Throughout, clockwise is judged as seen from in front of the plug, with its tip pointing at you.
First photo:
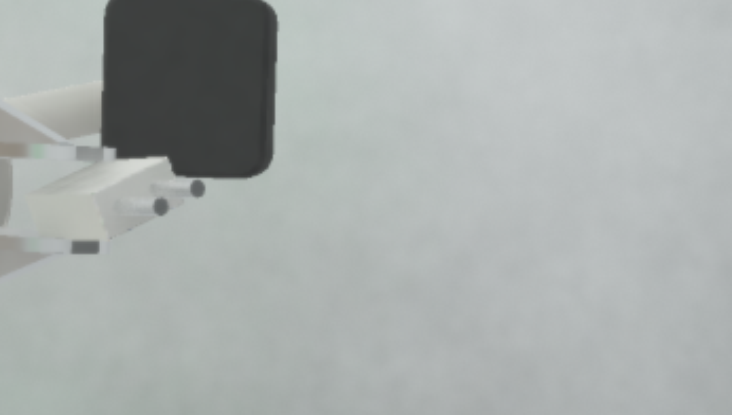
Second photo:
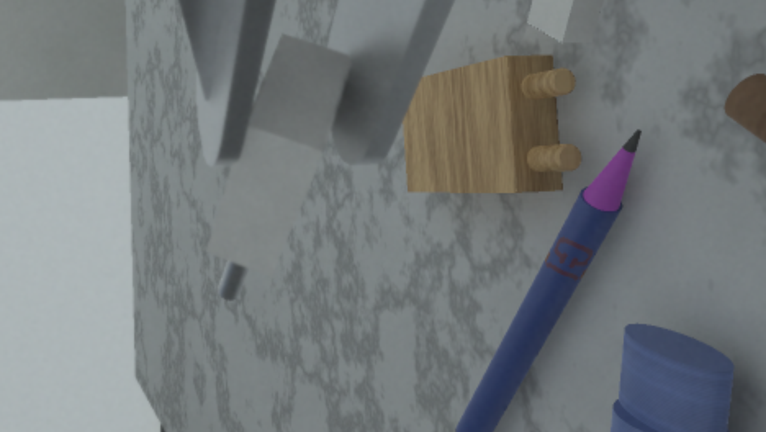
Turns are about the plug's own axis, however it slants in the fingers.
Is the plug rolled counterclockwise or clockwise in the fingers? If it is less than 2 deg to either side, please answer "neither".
Counterclockwise
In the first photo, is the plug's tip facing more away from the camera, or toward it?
Toward
